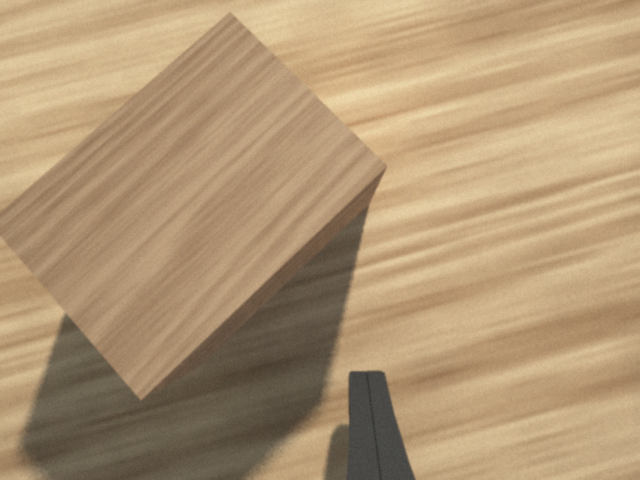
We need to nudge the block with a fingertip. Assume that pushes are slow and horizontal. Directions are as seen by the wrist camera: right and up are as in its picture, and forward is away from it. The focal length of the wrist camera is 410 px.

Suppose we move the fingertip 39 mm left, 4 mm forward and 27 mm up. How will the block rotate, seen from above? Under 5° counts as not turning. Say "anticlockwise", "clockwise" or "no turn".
clockwise
